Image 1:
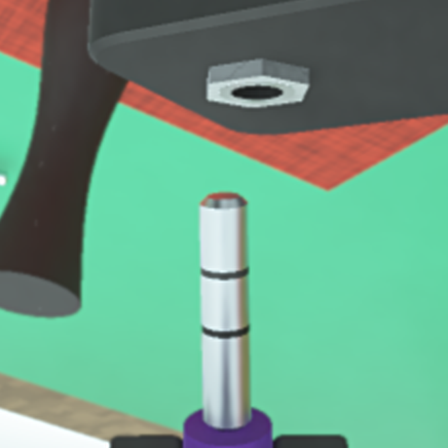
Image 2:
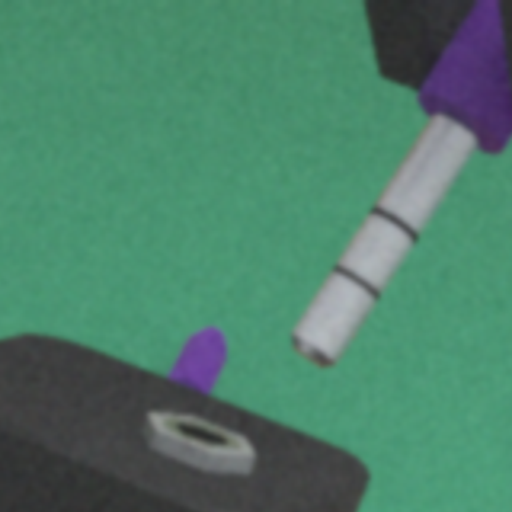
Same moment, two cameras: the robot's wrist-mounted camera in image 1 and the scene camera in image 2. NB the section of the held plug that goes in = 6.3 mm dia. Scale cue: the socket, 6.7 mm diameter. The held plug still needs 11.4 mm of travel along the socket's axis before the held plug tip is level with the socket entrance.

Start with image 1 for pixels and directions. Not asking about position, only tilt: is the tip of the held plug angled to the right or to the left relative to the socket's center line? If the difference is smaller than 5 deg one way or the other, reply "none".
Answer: none
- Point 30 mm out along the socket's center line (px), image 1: (260, 346)
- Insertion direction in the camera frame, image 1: [0.00, -0.93, 0.38]
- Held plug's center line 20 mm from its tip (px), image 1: (226, 348)
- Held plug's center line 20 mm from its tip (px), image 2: (408, 203)
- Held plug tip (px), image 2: (308, 357)
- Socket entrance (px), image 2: (201, 434)
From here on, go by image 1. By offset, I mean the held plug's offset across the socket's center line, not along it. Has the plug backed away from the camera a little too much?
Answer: Yes
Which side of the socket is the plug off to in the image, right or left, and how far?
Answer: Left, 4.3 mm
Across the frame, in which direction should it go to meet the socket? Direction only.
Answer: right
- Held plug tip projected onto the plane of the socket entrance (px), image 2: (275, 450)
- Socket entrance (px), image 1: (256, 92)
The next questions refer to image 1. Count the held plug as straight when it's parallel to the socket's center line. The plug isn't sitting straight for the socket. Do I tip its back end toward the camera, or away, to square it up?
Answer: Toward
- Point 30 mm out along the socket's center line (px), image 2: (288, 171)
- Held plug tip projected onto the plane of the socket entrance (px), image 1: (223, 110)
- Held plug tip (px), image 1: (223, 195)
